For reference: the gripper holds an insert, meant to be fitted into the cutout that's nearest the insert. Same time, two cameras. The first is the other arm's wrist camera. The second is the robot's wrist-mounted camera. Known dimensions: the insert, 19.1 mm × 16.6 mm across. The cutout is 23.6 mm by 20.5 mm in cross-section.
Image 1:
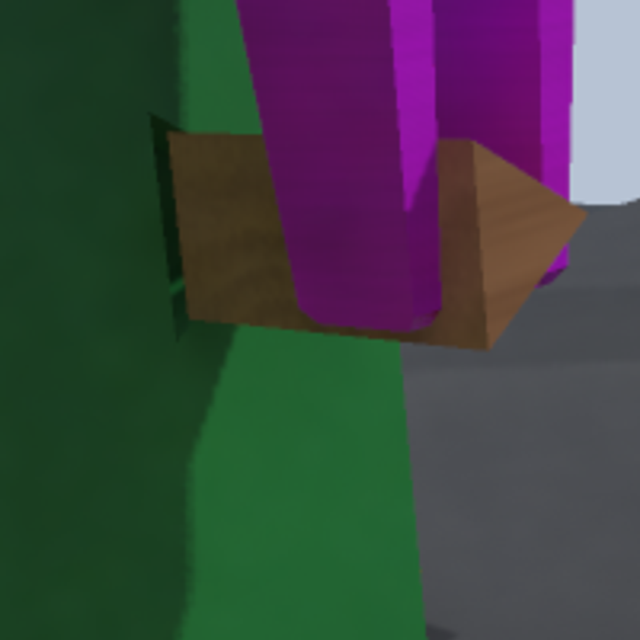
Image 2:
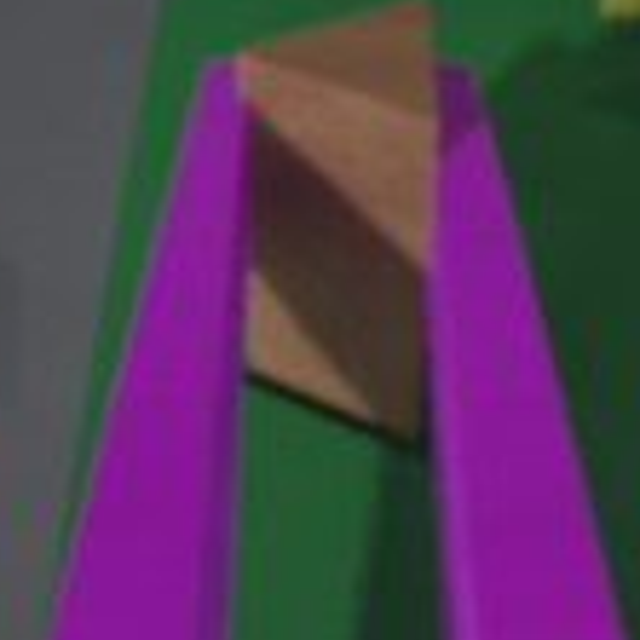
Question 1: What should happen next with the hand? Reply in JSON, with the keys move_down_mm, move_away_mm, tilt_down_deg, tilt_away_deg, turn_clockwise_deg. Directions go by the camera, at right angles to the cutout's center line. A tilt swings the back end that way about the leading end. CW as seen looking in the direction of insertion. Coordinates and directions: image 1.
{"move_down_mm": 0.0, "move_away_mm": 0.2, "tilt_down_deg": 0, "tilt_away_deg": 0, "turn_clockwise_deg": 0}
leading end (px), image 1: (216, 216)
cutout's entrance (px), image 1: (210, 216)
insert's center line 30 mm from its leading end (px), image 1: (443, 230)
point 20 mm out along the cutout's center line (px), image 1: (355, 224)
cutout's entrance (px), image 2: (356, 374)
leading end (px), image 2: (358, 367)
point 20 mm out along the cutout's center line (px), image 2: (359, 229)
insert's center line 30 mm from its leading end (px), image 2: (364, 134)
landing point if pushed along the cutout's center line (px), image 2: (358, 374)
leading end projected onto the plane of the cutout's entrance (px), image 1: (209, 216)
